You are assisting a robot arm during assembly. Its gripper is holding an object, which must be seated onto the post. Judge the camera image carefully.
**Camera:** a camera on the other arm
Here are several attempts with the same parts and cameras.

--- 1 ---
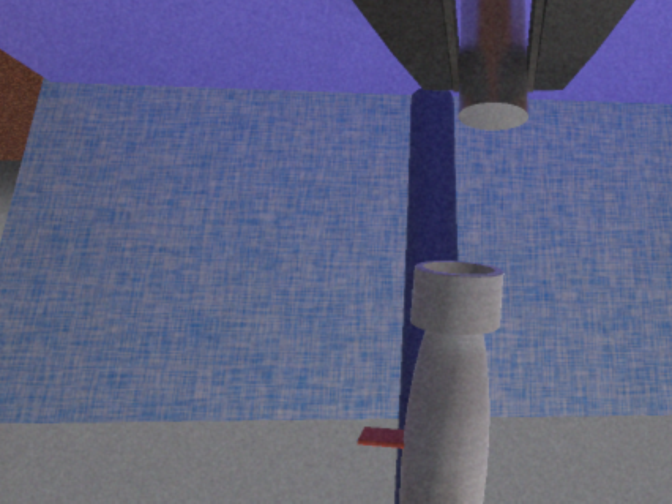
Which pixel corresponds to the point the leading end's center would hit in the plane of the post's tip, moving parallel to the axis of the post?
(462, 144)

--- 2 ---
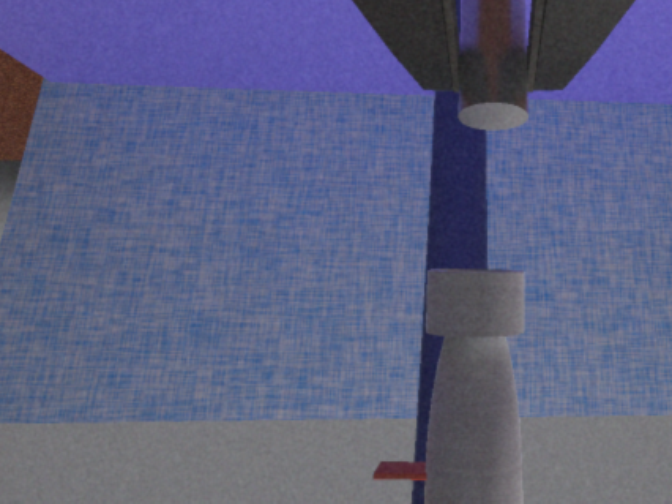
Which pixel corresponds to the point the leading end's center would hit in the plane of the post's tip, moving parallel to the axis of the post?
(477, 128)

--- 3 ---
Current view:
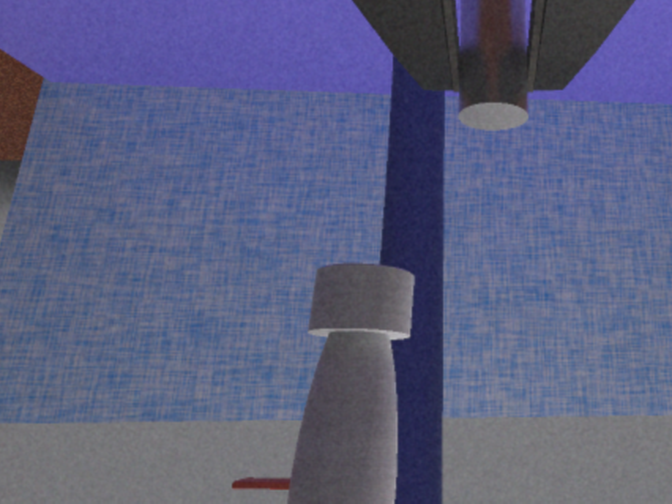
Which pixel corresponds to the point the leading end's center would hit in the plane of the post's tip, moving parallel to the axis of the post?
(377, 129)

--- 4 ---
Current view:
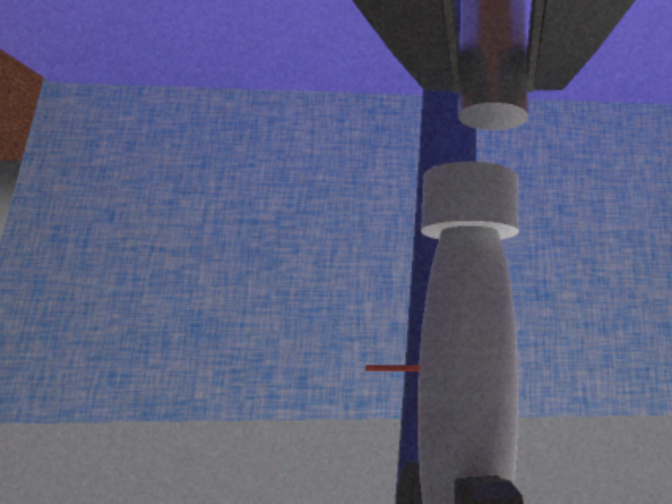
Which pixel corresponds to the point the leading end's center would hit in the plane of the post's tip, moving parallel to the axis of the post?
(471, 120)

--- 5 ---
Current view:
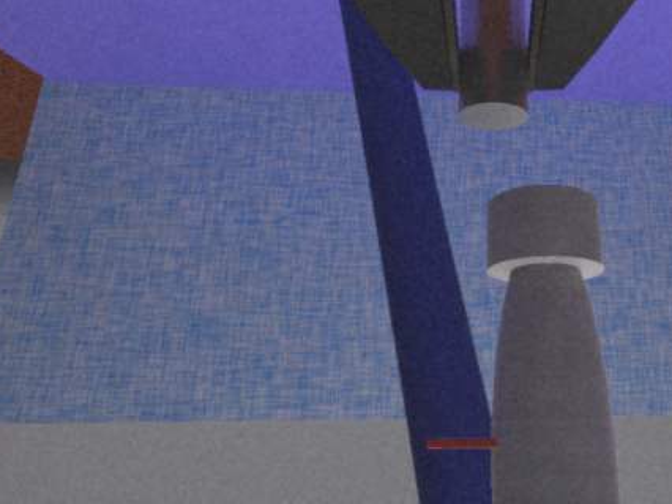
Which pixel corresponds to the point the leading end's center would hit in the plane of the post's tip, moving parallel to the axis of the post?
(538, 87)

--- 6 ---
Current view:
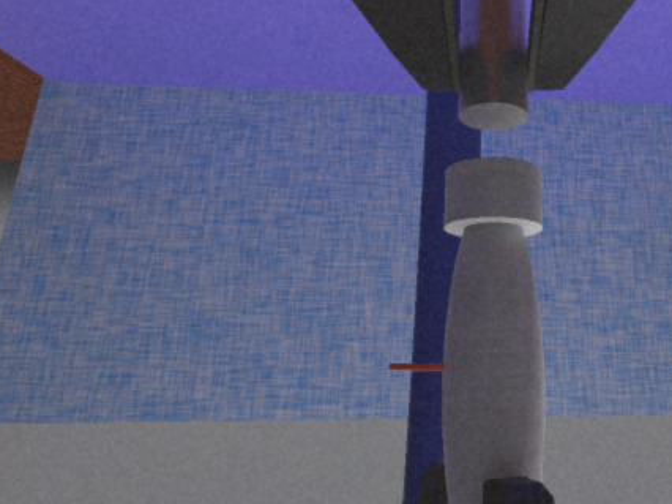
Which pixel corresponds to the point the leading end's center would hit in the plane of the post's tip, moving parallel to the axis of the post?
(493, 117)
